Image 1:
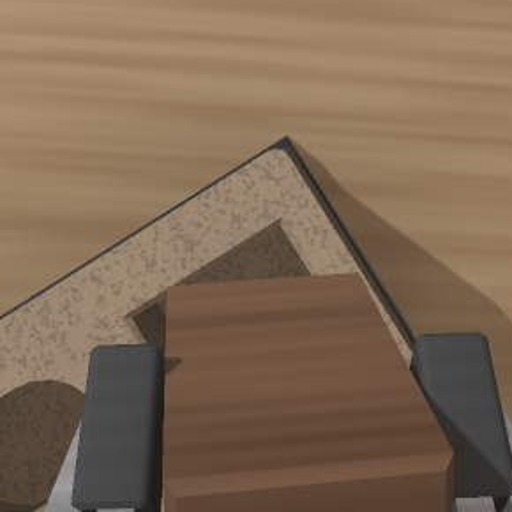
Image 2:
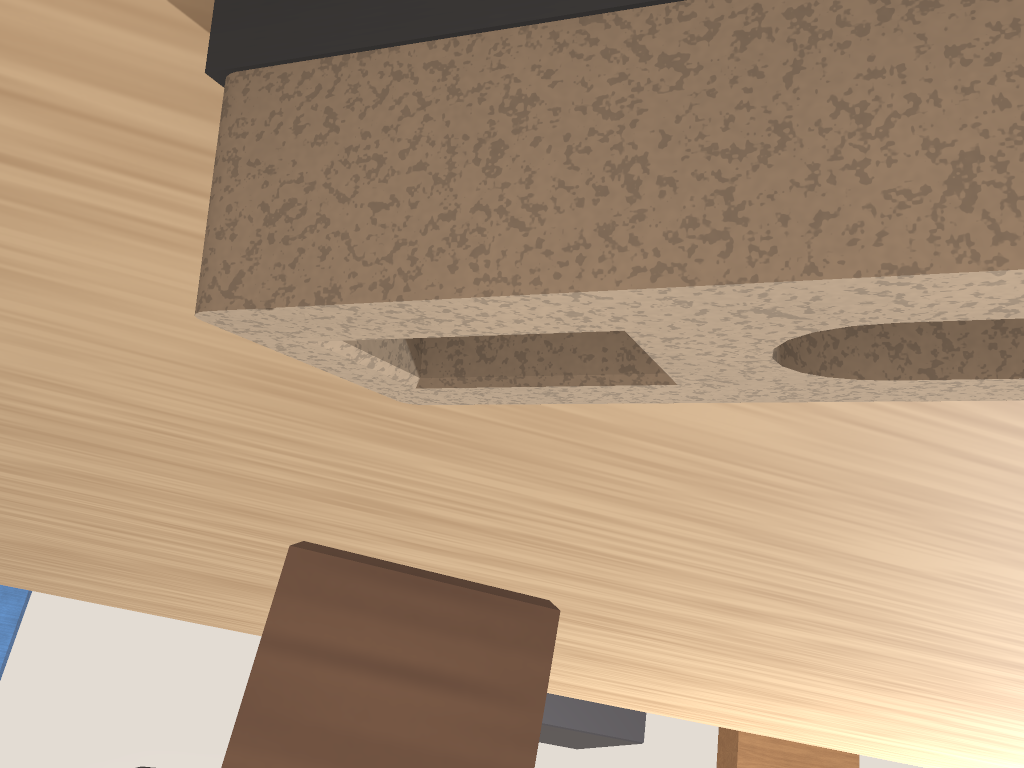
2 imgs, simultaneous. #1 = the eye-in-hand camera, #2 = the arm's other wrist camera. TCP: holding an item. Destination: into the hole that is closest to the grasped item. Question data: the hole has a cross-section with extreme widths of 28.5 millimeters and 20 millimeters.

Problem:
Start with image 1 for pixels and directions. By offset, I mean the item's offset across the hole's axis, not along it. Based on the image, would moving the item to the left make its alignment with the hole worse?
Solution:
No
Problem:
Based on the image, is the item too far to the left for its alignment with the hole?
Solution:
No
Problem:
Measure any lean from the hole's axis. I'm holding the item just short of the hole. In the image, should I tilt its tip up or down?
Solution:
Down
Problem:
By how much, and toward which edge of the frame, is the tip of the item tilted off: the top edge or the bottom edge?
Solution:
15° toward the top edge
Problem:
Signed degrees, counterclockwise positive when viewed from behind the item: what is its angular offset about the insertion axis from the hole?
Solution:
-30
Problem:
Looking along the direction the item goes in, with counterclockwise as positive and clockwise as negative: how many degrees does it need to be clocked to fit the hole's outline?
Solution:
30°
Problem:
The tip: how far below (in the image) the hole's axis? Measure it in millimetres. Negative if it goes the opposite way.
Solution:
-3.7
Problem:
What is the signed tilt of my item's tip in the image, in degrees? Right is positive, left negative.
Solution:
-10°
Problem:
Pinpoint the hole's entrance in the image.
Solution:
(237, 326)
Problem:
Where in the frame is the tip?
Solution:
(265, 334)
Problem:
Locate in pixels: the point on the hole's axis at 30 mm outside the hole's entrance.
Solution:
(210, 377)
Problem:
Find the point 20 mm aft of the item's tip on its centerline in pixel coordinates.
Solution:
(284, 420)
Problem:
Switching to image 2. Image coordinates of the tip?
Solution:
(419, 590)
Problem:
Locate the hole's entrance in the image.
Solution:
(503, 364)
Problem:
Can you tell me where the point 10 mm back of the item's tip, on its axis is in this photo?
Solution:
(394, 694)
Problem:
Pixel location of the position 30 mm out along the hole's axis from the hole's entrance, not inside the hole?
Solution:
(483, 677)
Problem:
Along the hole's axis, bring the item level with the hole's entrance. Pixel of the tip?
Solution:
(437, 365)
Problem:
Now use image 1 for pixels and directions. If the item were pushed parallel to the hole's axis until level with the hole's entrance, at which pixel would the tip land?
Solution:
(276, 303)
